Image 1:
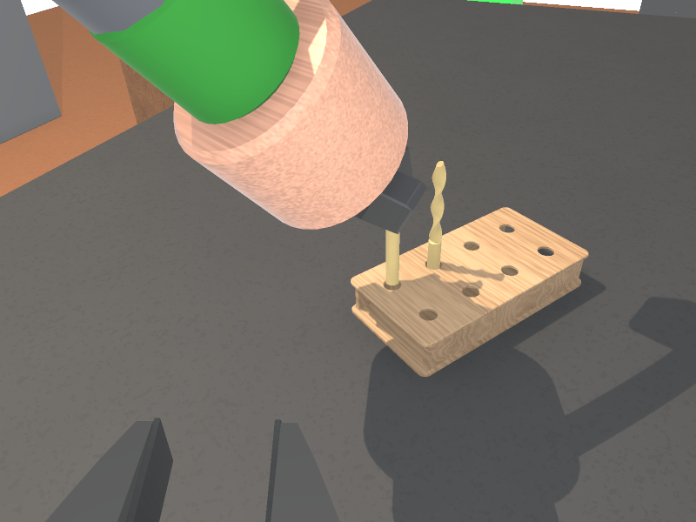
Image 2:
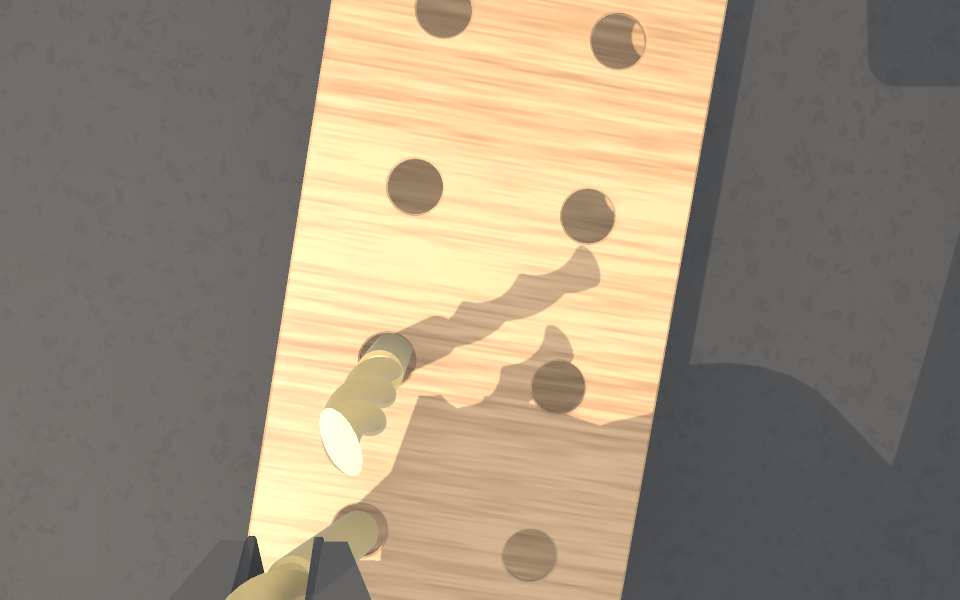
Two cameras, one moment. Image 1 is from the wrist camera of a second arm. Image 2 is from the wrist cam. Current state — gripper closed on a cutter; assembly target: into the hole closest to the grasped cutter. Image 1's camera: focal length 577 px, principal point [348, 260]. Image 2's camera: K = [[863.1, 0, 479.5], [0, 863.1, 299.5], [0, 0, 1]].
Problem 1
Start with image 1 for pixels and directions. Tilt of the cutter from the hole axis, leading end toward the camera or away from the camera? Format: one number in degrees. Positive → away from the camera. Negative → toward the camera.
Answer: -11

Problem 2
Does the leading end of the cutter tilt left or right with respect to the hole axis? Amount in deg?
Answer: 0°

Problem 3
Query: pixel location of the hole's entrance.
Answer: [392, 284]

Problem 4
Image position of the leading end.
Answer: [392, 283]

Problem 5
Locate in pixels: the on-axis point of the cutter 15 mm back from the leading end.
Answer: [392, 258]

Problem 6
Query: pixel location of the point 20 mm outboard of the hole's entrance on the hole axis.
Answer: [392, 254]

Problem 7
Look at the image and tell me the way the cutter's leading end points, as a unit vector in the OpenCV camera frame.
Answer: [0.02, 0.90, 0.44]

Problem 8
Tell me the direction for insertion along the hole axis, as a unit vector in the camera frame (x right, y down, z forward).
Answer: [0.04, 0.80, 0.60]

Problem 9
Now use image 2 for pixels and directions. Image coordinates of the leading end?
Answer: [358, 531]

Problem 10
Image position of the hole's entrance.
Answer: [359, 530]

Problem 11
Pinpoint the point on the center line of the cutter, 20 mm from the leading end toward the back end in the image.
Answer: [327, 556]

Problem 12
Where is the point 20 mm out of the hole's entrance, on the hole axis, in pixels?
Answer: [345, 574]

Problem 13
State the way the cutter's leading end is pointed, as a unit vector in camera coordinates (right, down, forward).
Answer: [0.09, 0.08, 0.99]

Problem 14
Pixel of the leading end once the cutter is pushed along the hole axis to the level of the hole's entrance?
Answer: [359, 530]

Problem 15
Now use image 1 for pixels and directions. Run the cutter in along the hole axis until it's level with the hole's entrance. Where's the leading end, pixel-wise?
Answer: [392, 284]

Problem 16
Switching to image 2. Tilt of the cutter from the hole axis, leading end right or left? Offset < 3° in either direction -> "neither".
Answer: Right

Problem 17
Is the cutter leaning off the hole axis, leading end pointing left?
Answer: No
